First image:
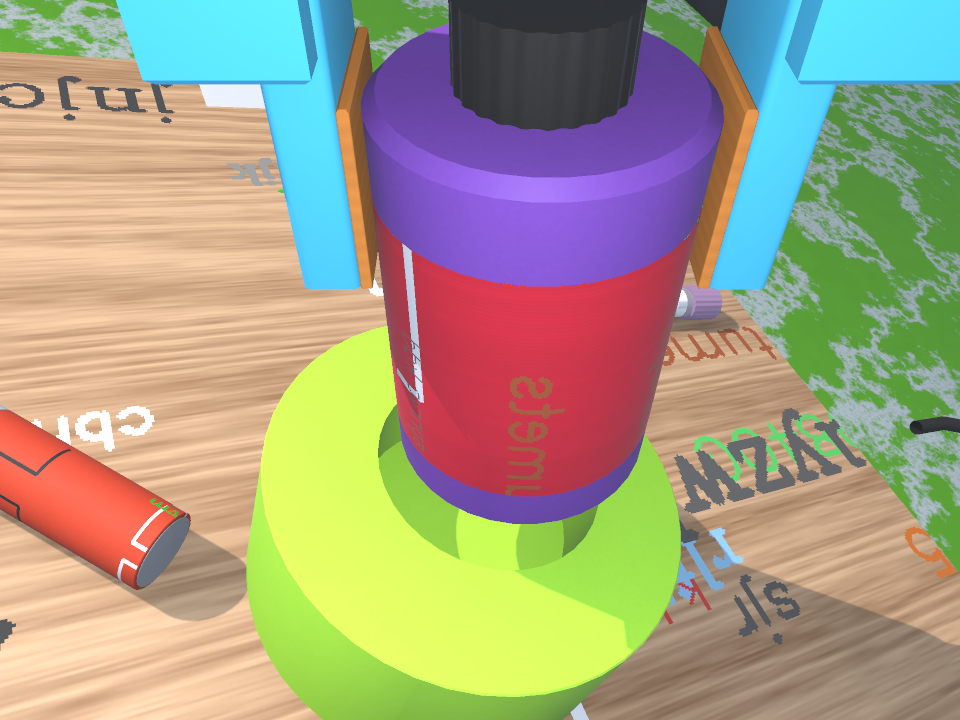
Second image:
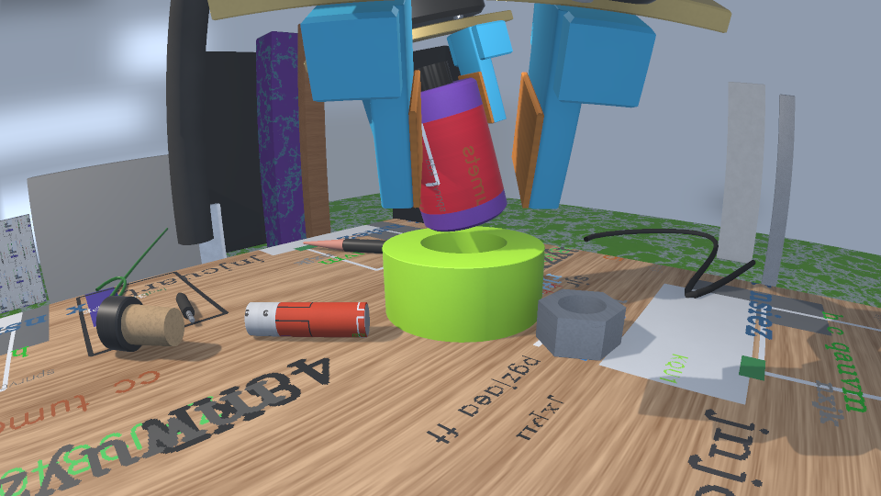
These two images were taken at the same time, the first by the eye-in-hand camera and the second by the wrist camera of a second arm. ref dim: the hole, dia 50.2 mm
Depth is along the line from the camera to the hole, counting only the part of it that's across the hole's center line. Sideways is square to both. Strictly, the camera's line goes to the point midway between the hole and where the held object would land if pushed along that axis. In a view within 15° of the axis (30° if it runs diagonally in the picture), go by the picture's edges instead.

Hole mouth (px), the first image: (491, 464)
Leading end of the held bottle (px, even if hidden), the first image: (520, 424)
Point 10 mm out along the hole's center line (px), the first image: (505, 437)
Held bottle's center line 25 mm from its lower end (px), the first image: (525, 338)
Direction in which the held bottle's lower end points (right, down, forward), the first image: [0.00, 0.68, 0.73]
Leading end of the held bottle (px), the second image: (466, 214)
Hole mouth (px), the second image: (463, 241)
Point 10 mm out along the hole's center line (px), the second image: (463, 224)
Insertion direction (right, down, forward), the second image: [0.02, 0.97, 0.26]
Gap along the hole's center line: 16 mm
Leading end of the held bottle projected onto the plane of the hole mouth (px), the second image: (466, 241)
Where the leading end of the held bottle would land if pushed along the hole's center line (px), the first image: (497, 468)
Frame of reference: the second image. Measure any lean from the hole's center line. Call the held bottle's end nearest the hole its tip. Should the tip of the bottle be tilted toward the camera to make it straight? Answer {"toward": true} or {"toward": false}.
{"toward": true}
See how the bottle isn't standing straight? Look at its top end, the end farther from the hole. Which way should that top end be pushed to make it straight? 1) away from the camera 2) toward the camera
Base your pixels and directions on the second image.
1
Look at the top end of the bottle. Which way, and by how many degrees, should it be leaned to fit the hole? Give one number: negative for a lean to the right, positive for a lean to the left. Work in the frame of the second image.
-14°
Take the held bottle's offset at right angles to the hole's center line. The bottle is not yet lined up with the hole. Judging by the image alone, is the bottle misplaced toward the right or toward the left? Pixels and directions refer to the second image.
Toward the right
